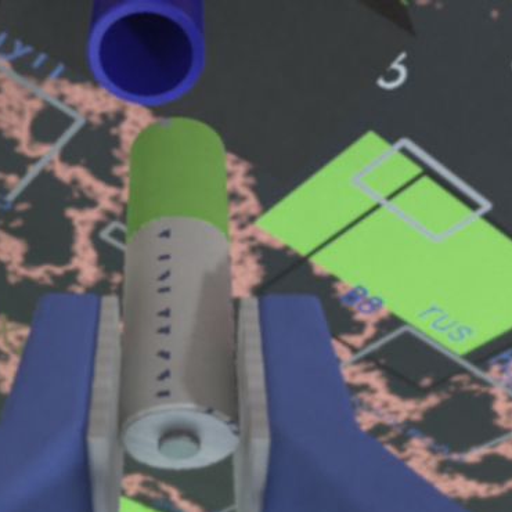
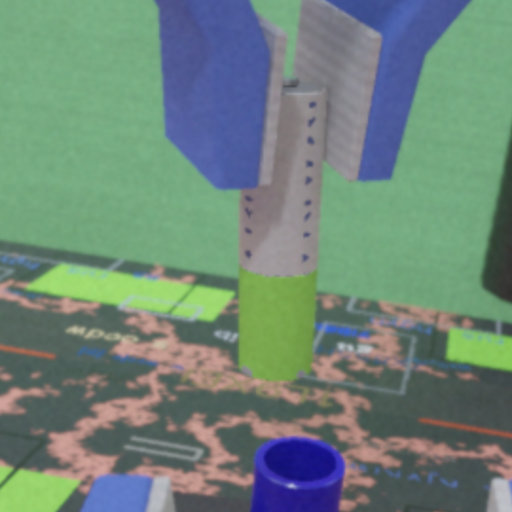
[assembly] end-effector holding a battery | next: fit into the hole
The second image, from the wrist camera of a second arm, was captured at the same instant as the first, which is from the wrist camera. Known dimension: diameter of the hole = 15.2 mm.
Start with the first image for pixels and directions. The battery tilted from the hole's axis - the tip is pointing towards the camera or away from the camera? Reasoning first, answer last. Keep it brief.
If it were straight, the battery would be seen about 36° from end-on
It's seen about 41° from end-on
Its rear end leans 41 - 36 = 5° away from the camera, so its tip points towards the camera
Answer: towards
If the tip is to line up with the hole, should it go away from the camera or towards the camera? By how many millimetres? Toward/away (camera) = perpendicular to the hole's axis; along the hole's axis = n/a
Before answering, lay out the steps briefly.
The first image: tip at (177, 153), hole at (145, 55)
The second image: tip at (275, 367), hole at (300, 460)
Let g be the gap along the axis, d the offset away from the first image's camera, and s the offset to the right in the first image
s ≈ 5.4 mm
In the first image it looks 13.8 mm out along the axis: 0.51 g + 0.86 d - 0.03 s = 13.8
In the second image it looks 17.4 mm out along the axis: 0.83 g + 0.49 d - 0.27 s = 17.4
Solving: g = 20.2 mm, d = 4.2 mm
Answer: 4.2 mm towards
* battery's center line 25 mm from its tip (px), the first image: (178, 279)
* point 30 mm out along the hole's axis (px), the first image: (139, 169)
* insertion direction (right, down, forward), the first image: [0.01, -0.73, 0.68]
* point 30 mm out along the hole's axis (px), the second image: (315, 327)
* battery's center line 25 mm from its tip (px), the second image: (279, 238)
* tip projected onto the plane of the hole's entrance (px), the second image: (268, 453)
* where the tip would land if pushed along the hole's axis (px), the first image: (178, 81)
